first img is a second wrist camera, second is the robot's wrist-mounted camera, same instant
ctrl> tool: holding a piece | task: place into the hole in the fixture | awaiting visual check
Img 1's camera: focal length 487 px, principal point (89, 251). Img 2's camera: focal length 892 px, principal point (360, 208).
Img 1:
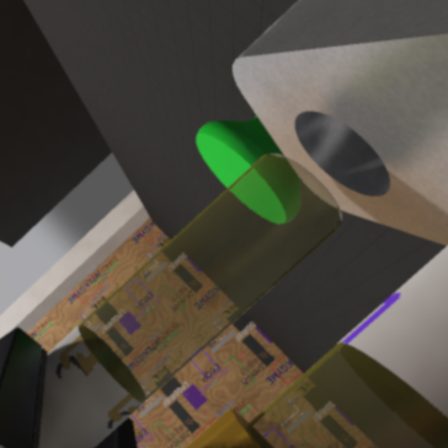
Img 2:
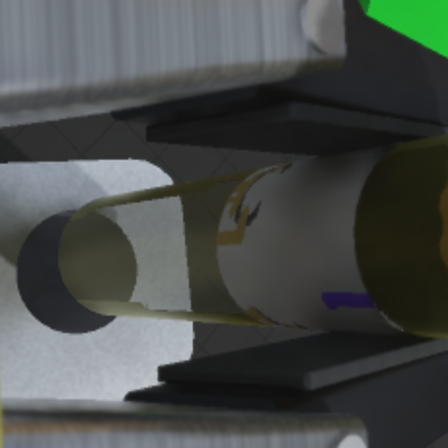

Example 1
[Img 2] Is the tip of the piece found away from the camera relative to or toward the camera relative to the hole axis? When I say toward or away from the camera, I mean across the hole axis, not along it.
away

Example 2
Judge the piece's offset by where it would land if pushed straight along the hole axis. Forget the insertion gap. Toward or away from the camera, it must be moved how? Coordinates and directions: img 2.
Toward the camera
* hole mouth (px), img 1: (339, 154)
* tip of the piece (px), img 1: (303, 188)
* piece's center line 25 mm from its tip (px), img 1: (196, 285)
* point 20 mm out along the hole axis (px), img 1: (249, 237)
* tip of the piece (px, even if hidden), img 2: (114, 255)
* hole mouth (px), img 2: (79, 271)
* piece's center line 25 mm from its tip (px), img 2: (196, 250)
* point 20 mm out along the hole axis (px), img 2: (135, 270)
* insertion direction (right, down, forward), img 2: [-0.63, 0.06, 0.78]
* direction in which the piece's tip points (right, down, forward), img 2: [-0.63, 0.06, 0.77]
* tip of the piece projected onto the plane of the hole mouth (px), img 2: (96, 256)
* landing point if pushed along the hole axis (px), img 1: (332, 161)

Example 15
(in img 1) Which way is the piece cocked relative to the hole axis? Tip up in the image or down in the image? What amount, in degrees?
0.3° down

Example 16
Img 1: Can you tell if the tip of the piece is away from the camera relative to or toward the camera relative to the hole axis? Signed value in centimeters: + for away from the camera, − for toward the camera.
0.35
